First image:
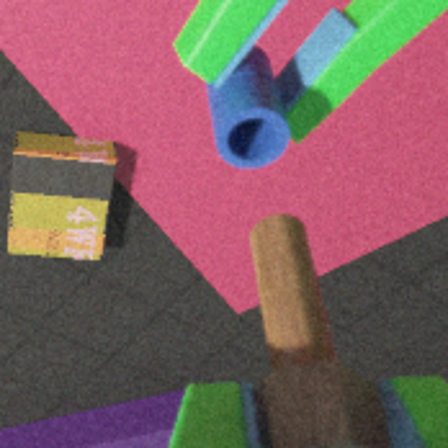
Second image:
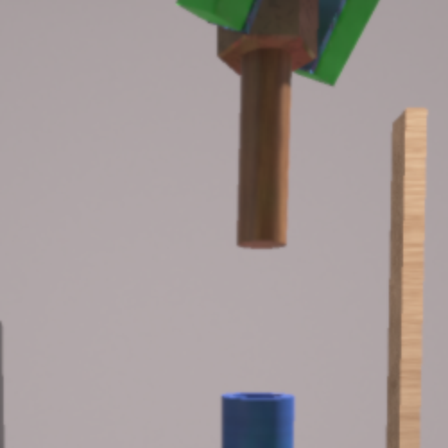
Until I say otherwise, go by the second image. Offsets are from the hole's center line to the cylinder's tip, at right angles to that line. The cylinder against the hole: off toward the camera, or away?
toward the camera
